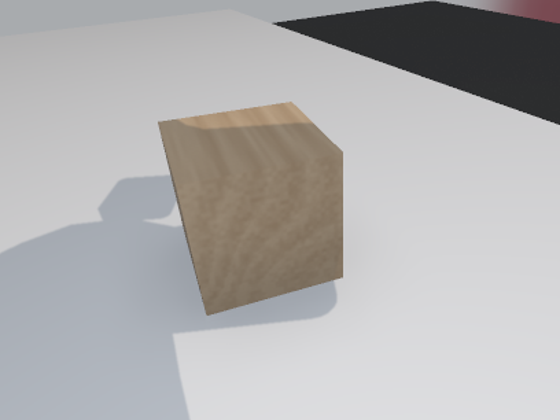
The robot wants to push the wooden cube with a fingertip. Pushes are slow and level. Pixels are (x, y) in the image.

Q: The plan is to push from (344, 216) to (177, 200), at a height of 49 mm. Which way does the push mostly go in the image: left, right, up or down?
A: left

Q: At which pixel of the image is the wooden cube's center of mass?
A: (252, 201)

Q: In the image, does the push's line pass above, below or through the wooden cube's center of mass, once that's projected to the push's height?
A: Below it

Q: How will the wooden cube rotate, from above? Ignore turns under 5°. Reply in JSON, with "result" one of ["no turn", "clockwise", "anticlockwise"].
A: {"result": "clockwise"}
